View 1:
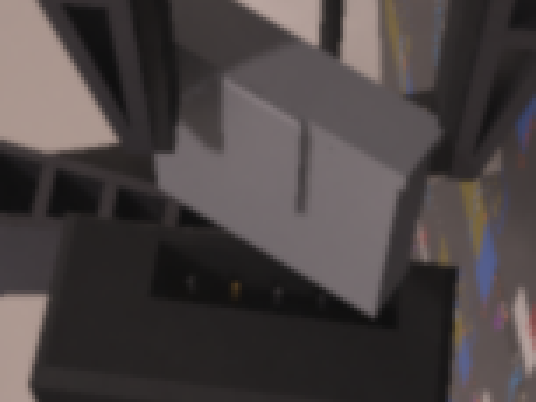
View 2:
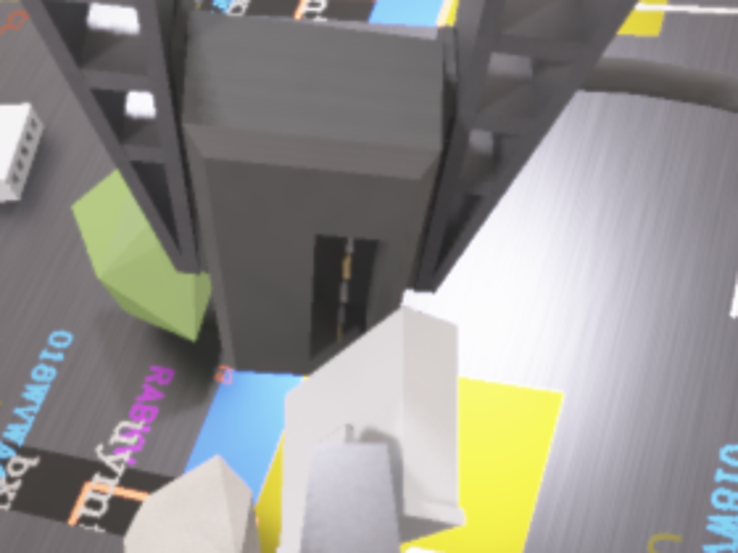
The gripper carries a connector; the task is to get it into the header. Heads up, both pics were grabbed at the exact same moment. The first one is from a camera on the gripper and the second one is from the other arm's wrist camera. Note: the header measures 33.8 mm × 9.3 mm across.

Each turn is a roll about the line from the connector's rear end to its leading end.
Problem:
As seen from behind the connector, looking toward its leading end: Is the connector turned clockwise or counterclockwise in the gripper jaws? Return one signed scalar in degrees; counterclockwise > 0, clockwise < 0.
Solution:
-31
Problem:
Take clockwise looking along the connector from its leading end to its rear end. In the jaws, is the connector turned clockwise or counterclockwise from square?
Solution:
counterclockwise
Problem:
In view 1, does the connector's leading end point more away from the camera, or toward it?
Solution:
away
